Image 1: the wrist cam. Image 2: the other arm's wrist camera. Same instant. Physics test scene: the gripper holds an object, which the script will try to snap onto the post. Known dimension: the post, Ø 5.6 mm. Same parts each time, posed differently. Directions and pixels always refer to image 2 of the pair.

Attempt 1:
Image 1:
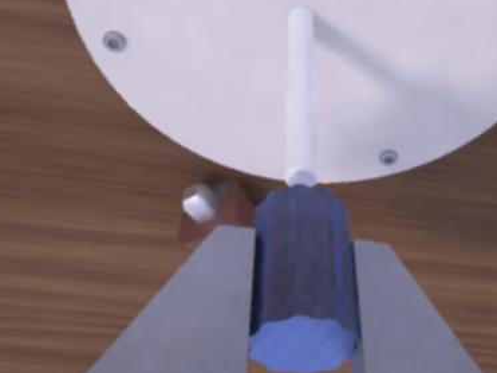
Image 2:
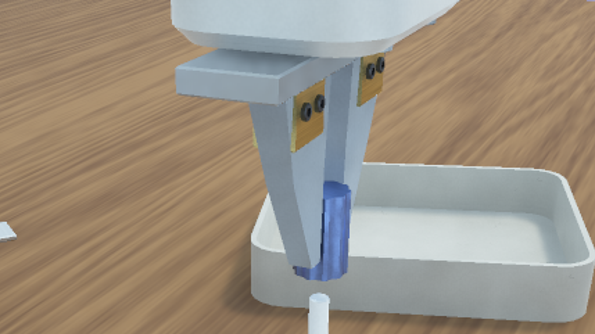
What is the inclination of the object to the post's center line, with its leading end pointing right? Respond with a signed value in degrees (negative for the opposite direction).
0
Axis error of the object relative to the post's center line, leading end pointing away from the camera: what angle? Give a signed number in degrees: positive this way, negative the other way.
0
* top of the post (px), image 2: (319, 297)
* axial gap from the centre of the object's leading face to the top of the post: 8.3 mm

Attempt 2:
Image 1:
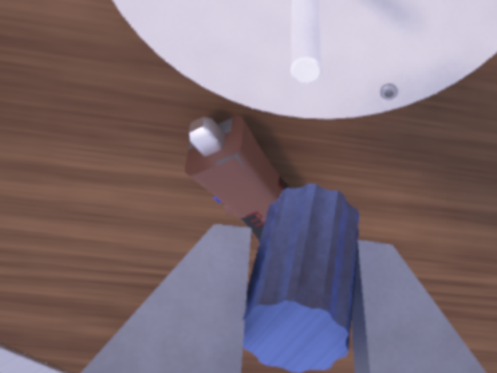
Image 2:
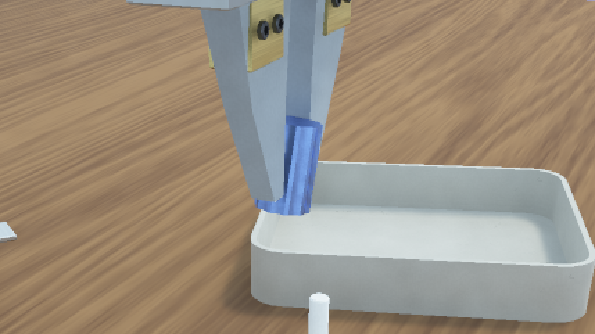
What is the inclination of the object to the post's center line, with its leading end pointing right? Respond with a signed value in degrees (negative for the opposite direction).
-7
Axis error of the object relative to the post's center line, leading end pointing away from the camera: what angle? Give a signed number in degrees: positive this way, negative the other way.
-6
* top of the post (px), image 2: (319, 297)
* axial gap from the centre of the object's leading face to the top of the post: 25.8 mm

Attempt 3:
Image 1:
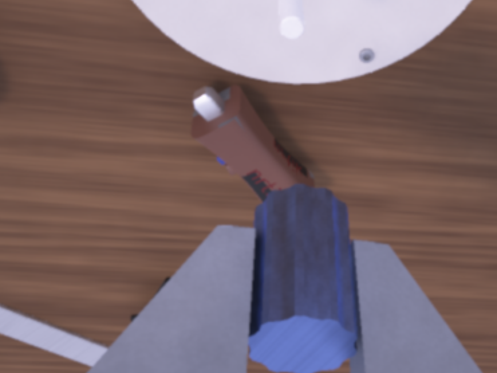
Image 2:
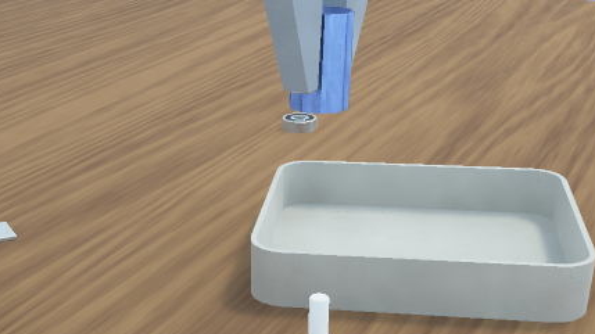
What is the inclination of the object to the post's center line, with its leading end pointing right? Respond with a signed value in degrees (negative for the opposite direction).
-1
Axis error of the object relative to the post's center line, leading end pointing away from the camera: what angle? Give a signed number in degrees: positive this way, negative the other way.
-2
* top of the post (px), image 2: (319, 297)
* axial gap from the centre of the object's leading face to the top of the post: 53.1 mm

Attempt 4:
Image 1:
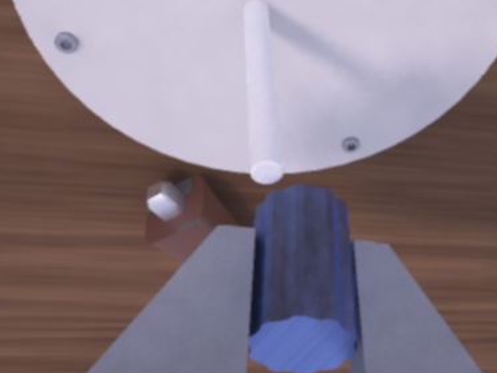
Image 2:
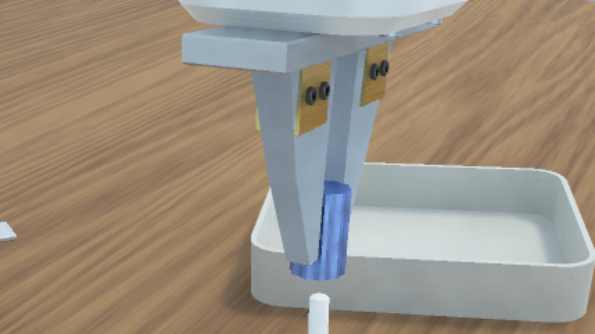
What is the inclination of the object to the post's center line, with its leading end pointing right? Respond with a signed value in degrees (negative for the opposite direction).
-2
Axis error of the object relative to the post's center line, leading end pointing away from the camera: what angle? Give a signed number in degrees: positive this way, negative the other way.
-4
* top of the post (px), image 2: (319, 297)
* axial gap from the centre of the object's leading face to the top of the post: 10.2 mm
